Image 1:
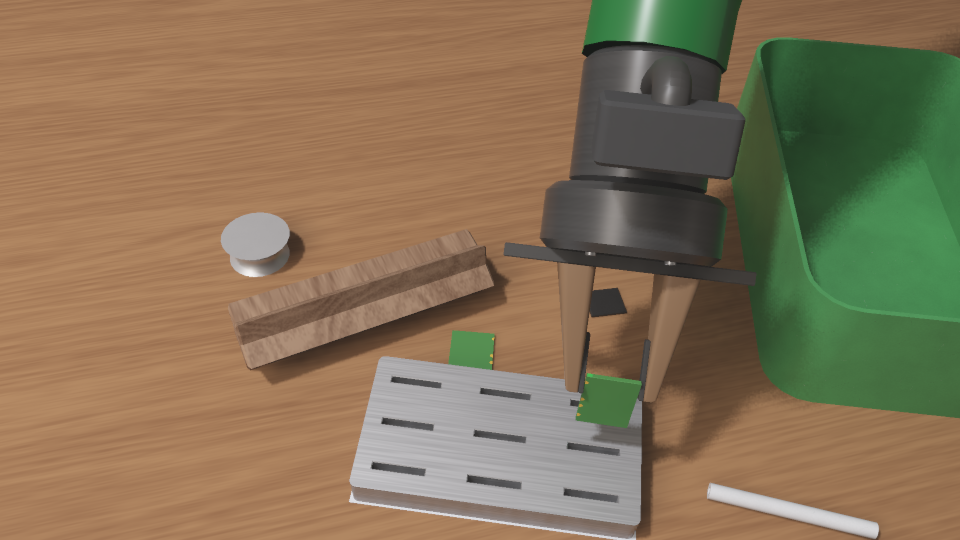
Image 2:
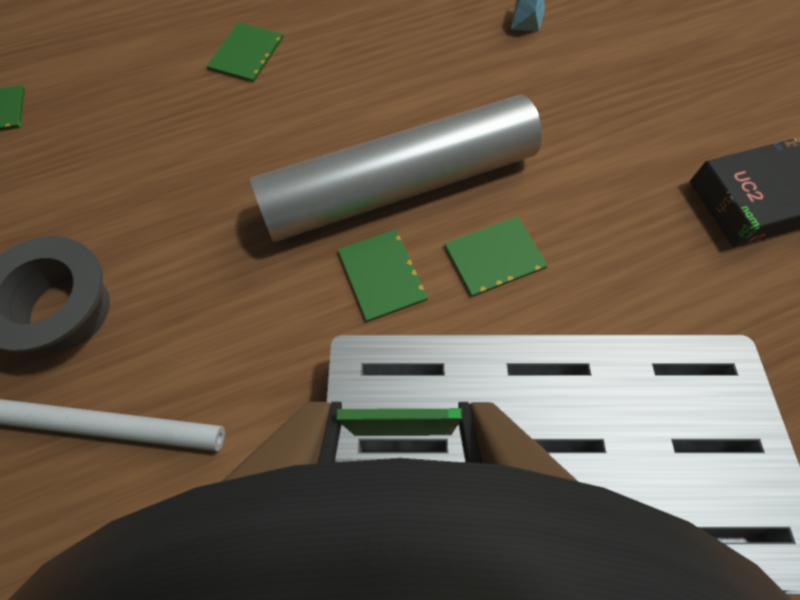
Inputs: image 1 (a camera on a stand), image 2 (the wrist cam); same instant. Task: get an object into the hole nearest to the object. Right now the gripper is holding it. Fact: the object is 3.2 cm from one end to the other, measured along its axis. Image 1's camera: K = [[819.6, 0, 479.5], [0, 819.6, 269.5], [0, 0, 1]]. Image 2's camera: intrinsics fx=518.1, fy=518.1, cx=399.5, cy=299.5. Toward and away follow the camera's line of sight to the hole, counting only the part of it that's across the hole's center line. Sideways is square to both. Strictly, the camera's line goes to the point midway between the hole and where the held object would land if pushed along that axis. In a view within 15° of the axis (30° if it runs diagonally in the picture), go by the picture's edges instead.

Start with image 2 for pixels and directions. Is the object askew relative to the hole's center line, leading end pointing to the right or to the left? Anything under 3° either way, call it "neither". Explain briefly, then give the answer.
Leading end at (402, 431)
30 mm back along its center line: (399, 415)
If it were straight, that would be at (403, 391)
The difference has a component of 4.6 px to the left
At about 5.08 px/mm, that's 4.6 / 5.08 = 0.9 mm
Its back end leans asin(0.9 / 30) = 2° that way, so its leading end points to the right
So: neither
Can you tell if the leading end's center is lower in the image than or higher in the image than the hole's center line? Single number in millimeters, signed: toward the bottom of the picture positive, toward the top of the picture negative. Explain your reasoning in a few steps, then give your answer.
Leading end at (402, 431), hole at (402, 445)
Gap along the axis ≈ 22.9 mm
Pushed straight in, it lands at (402, 453)
Its miss has a component of 7.1 px toward the bottom of the picture
Scale that way ≈ 3.51 px/mm
Offset = 7.1 / 3.51 = 2.0 mm
So: +2.0
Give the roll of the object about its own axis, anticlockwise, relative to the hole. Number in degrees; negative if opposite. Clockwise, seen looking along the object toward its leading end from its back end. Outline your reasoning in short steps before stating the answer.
Across its leading end, its midline runs from (354, 431) to (451, 431)
Matched to the hole, that would run from (354, 431) to (451, 431)
So it's rolled about 0°
So: 0
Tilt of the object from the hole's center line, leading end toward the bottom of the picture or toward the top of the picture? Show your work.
Leading end at (402, 431)
30 mm back along its center line: (399, 415)
If it were straight, that would be at (403, 391)
The difference has a component of 23.7 px toward the bottom of the picture
At about 4.92 px/mm, that's 23.7 / 4.92 = 4.8 mm
Its back end leans asin(4.8 / 30) = 9° that way, so its leading end points toward the top of the picture
So: Up
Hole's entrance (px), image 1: (593, 448)
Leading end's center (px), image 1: (601, 422)
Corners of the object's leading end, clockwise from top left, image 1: (575, 417), (626, 424), (626, 428), (575, 420)
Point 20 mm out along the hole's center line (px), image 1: (599, 429)
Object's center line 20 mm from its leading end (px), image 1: (609, 395)
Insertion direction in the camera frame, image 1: [-0.03, 0.62, 0.79]
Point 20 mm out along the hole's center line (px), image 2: (403, 426)
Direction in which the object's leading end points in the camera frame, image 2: [0.03, 0.34, 0.94]
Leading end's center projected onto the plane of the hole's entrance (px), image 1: (594, 444)
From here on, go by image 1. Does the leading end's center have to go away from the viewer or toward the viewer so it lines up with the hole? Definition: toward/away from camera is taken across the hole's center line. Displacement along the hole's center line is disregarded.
Toward
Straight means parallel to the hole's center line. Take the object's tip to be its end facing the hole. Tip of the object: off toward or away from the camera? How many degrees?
Toward, 9°
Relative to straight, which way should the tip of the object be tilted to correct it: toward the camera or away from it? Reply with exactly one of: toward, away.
away
